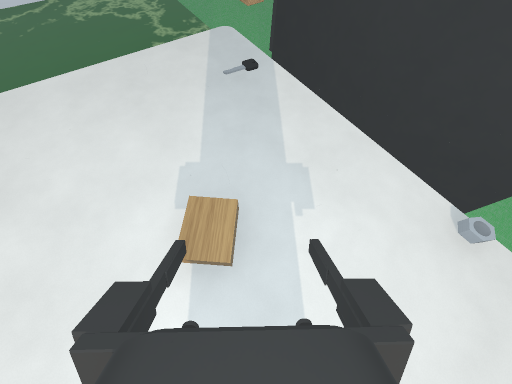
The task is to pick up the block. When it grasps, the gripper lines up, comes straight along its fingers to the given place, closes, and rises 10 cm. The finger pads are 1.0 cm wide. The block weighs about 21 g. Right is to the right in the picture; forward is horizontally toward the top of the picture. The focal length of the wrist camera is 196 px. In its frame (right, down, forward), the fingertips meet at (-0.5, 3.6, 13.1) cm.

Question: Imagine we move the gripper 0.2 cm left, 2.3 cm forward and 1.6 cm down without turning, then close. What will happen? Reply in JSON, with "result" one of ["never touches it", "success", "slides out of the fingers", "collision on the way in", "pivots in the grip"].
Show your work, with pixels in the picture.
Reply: Open fingertips: (194, 220) and (297, 220)
Their height above the table: 1.0 cm
Way in: a finger hits the block at (187, 237).
Answer: {"result": "collision on the way in"}

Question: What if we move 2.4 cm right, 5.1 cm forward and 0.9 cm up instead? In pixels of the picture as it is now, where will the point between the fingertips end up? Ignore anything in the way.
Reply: (282, 174)

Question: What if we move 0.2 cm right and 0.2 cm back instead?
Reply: (251, 249)

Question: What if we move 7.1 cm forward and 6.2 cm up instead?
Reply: (250, 91)
